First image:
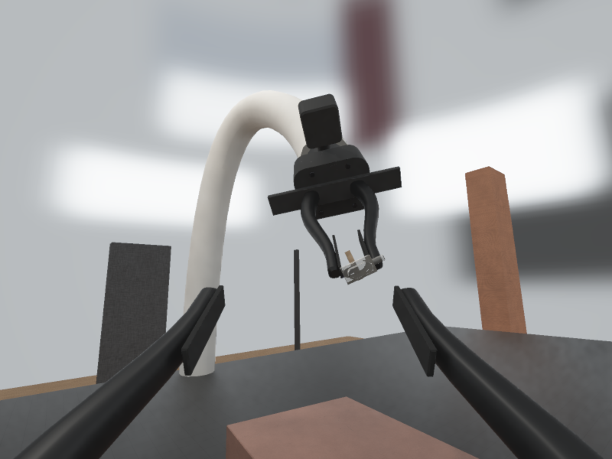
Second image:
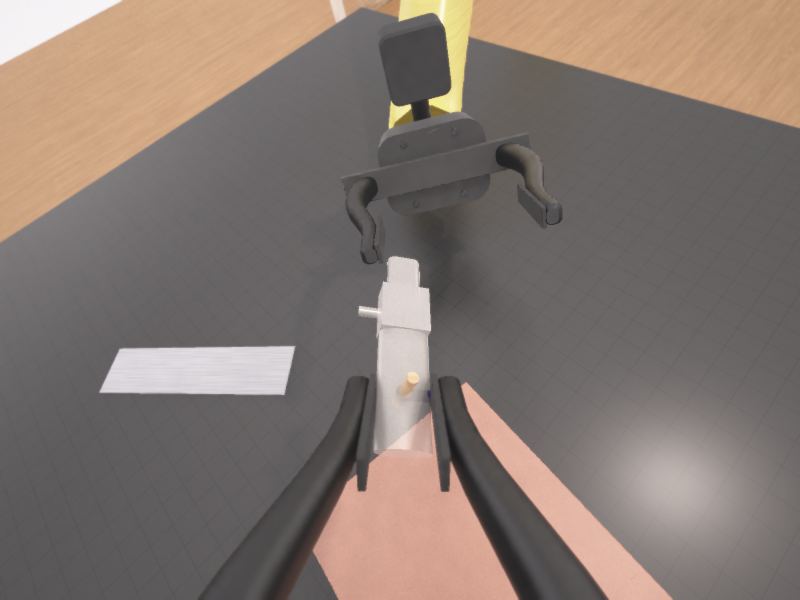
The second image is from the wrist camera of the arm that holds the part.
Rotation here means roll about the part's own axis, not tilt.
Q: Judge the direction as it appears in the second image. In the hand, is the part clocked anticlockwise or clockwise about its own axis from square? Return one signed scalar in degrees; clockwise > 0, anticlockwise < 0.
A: 14

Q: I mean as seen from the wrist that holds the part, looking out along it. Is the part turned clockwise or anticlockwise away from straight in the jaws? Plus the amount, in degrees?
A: clockwise, 14°

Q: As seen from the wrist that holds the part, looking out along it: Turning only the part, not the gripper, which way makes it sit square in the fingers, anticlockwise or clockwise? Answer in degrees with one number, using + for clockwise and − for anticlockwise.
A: -14

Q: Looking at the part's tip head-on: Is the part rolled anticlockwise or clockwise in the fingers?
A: anticlockwise
